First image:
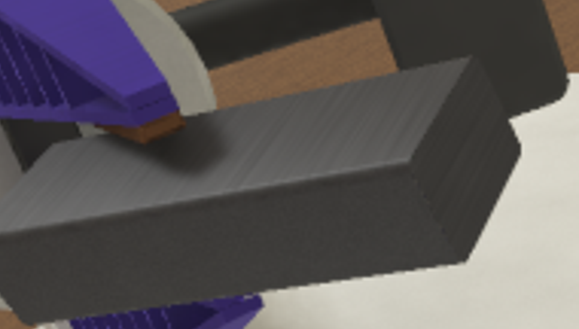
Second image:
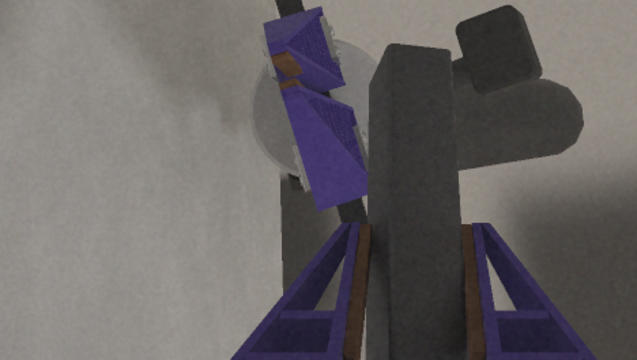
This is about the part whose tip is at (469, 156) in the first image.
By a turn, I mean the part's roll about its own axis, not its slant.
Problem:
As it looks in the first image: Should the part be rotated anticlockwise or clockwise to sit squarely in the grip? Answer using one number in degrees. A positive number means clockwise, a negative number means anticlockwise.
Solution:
15
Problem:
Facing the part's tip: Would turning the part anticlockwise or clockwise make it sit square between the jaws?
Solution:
clockwise
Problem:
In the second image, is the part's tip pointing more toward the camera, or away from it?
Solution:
away
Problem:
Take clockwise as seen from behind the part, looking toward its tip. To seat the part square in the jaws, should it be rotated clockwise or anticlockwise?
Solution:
anticlockwise
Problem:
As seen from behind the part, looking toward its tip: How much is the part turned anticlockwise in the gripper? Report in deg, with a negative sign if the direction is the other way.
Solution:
-15
